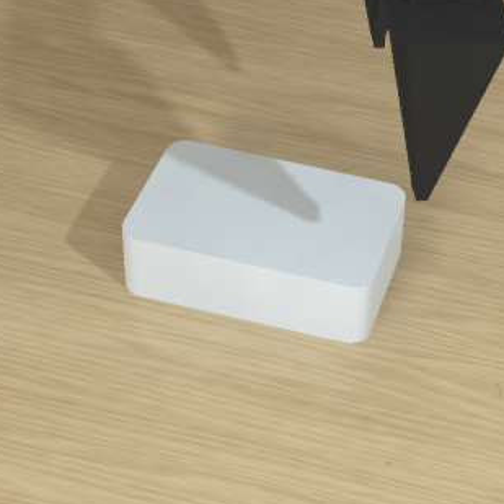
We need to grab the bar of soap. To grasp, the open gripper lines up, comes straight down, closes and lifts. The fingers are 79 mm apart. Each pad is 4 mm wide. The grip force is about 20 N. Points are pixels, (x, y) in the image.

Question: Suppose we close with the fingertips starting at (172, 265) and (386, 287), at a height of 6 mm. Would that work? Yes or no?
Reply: No
